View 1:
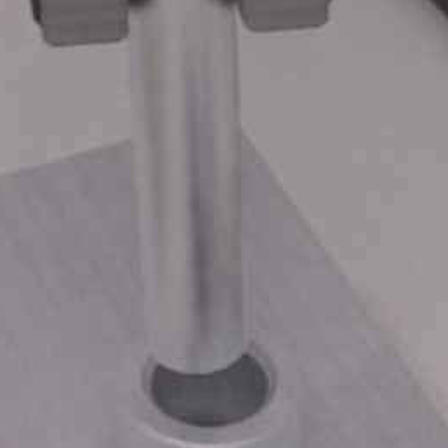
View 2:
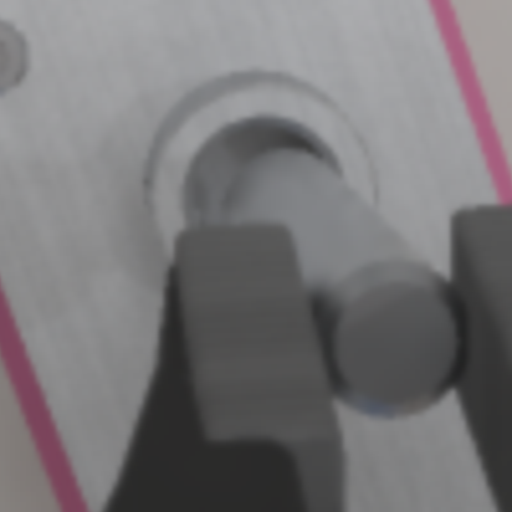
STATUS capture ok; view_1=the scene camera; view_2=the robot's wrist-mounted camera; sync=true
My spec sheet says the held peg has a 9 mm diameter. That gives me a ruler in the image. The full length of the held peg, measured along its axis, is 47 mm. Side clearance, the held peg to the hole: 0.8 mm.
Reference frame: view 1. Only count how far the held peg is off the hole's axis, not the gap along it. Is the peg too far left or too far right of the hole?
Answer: left
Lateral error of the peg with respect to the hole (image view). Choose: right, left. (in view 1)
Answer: Left
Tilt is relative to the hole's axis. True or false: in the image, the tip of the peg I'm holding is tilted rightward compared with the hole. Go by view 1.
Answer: True
